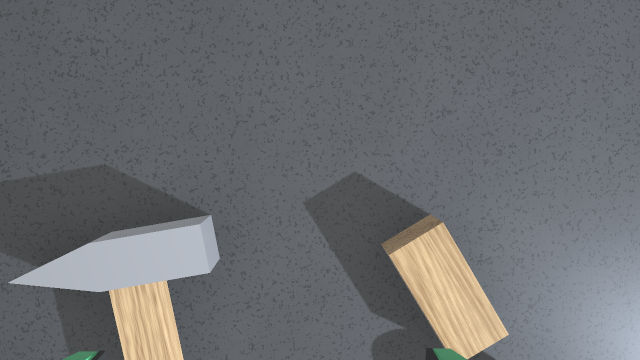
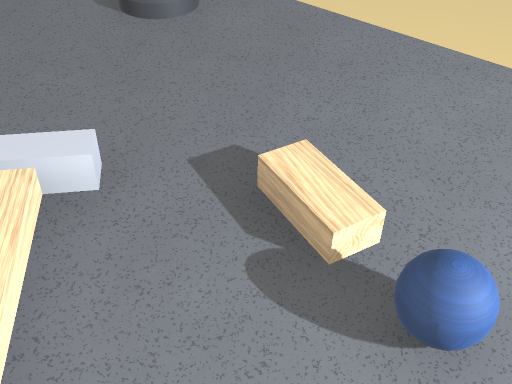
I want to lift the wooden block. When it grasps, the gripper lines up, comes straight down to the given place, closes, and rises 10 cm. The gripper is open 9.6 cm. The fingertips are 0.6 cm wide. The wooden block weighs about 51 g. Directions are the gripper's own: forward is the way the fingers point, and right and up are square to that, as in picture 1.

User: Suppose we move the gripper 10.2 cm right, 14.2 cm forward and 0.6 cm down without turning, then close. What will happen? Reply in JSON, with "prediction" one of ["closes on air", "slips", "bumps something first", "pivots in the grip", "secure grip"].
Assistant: {"prediction": "secure grip"}
